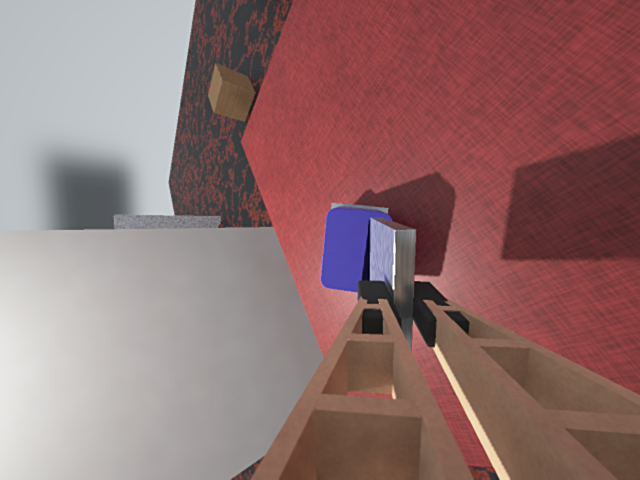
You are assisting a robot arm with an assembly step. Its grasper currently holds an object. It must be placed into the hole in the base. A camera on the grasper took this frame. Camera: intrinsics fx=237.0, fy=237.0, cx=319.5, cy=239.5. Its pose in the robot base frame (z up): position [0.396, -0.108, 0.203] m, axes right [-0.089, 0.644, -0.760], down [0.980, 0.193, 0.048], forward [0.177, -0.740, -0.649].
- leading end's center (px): (375, 257)
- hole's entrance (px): (370, 253)
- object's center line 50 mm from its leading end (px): (389, 281)
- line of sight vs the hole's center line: 13°
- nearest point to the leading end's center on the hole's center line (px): (372, 263)
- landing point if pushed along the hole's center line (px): (372, 248)
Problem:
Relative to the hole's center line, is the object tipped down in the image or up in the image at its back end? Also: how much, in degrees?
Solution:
up, 1°
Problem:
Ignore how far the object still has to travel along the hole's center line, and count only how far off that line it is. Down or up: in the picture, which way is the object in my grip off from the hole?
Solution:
up
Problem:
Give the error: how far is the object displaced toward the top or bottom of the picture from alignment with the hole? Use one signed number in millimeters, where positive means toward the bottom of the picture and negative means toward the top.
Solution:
-4.6 mm
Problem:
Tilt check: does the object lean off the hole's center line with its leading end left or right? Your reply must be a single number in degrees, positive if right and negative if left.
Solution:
-3
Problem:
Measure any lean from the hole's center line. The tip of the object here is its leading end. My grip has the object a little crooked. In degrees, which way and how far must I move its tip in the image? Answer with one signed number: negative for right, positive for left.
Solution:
-3°
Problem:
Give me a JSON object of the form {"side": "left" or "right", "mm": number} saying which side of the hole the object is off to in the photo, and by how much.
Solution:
{"side": "right", "mm": 1.8}
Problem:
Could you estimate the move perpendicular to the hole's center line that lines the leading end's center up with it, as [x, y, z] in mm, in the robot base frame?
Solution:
[4.8, -1.0, 0.9]
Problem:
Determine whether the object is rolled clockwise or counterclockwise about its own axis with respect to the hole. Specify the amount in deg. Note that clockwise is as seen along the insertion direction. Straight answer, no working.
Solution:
counterclockwise, 7°
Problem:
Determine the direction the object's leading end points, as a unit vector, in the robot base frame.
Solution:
[0.02, -0.69, -0.72]
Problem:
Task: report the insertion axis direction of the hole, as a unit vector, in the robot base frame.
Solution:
[0.00, -0.65, -0.76]
